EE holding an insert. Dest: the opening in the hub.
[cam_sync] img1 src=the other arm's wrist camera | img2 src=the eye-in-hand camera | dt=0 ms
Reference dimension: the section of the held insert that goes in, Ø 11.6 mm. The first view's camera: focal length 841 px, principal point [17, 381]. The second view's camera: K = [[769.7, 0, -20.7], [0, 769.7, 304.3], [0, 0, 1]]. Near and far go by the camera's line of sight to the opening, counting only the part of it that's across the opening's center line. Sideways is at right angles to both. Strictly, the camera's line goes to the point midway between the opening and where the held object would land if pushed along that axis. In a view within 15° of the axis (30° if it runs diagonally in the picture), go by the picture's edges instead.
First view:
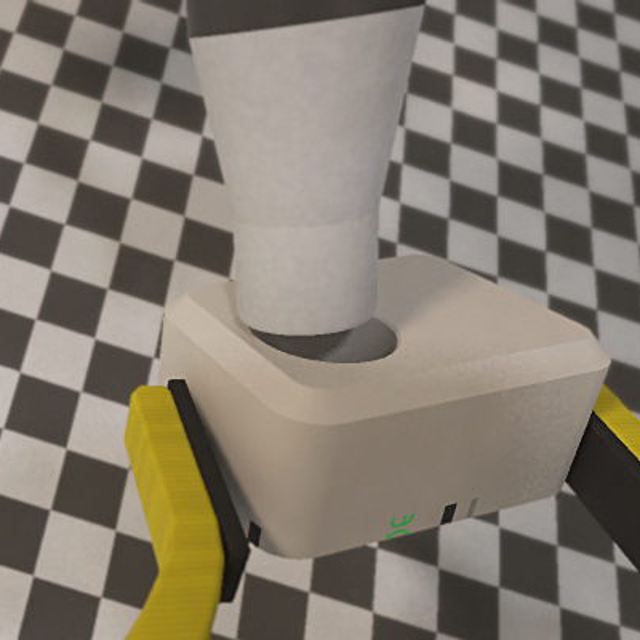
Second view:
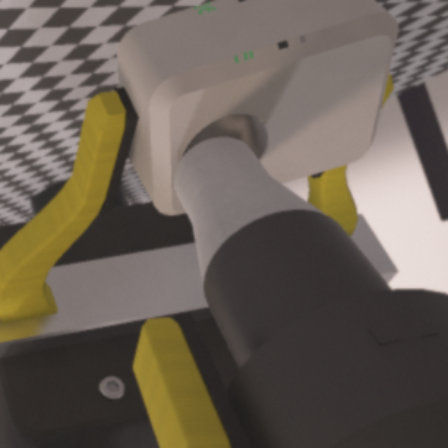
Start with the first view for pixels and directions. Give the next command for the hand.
Tilt the insert's rear end 10 degrees to the right and 4 degrees nearer to the camera, pivoting on its tip. Shift the insert 2 mm to the right and 2 mm further from the camera. Then push it straight in.
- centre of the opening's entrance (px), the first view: [322, 328]
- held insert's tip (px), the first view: [305, 313]
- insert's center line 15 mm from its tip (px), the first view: [303, 138]
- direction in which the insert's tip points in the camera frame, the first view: [0.14, 0.92, 0.37]
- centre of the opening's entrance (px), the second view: [225, 153]
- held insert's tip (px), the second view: [213, 172]
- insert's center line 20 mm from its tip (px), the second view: [264, 253]
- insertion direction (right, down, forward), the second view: [-0.20, -0.72, 0.66]
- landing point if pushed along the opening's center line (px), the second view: [206, 162]
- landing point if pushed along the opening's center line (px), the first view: [301, 336]
